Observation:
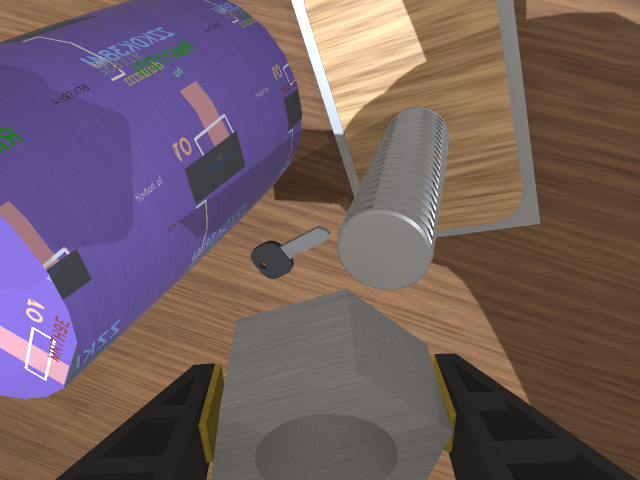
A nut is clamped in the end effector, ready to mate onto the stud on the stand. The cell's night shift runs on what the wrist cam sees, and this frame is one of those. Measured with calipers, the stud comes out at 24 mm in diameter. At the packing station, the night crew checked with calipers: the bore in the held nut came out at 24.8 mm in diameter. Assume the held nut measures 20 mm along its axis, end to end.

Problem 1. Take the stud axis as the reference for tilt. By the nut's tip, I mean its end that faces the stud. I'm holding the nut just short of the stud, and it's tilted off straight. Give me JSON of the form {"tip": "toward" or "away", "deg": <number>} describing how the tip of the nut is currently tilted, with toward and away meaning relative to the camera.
{"tip": "away", "deg": 5}
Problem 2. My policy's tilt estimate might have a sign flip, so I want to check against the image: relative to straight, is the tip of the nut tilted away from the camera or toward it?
The tip is tilted away from the camera.
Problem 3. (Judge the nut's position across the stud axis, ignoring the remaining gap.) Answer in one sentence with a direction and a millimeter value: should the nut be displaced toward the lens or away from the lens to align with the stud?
It should be displaced 14 mm toward the lens.
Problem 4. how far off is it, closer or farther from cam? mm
farther, 14 mm
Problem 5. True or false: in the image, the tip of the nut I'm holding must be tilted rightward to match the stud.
True
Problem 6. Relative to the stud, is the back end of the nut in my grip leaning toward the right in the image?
Yes
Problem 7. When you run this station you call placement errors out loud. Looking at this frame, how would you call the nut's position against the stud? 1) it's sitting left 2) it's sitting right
1
